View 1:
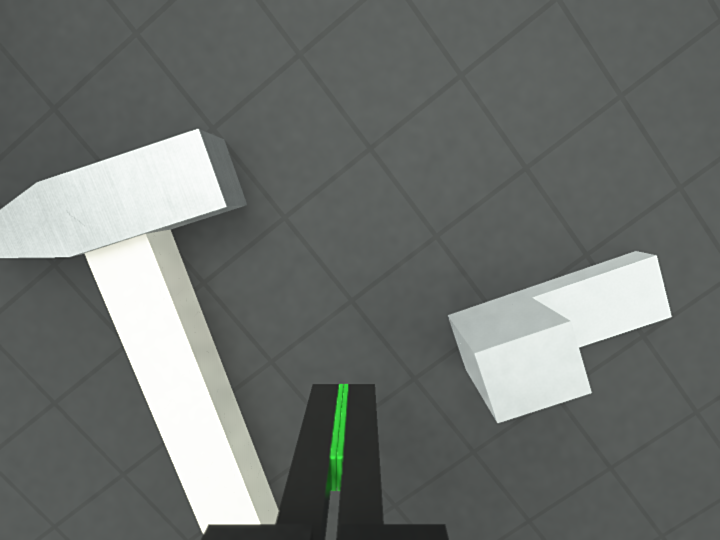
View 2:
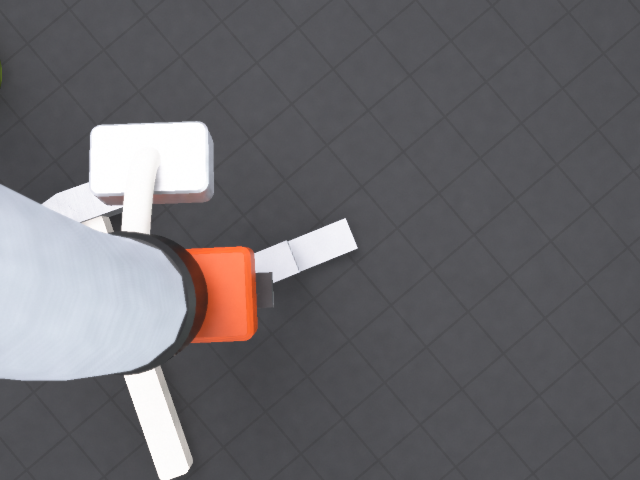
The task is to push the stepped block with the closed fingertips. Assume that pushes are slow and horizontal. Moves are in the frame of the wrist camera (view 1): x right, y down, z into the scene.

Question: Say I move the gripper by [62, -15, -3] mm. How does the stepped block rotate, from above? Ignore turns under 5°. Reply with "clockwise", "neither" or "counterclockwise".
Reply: neither

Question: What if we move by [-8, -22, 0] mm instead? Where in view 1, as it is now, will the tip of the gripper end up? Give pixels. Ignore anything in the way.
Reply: [322, 333]

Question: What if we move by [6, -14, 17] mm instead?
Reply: [361, 347]
